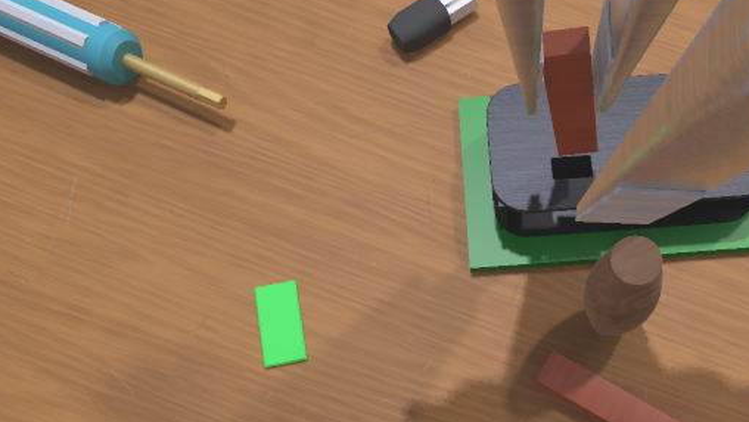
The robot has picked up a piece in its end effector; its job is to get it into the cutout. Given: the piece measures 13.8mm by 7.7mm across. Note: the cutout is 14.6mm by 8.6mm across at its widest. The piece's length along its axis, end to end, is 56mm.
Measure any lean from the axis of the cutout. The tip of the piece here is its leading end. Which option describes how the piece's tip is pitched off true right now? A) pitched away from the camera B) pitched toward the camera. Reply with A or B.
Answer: A
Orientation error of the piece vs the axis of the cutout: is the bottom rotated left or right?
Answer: right
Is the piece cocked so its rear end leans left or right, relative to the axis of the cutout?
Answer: left
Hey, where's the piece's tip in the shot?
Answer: (577, 143)
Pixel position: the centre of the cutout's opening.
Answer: (571, 167)
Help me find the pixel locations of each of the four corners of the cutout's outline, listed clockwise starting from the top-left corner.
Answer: (551, 158), (590, 155), (592, 176), (553, 179)
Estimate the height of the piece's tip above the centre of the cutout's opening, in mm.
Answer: 16.6 mm
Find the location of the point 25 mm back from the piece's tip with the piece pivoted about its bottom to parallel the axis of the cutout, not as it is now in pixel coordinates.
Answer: (583, 103)
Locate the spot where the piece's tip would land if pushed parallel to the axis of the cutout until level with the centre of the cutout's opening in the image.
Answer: (573, 166)
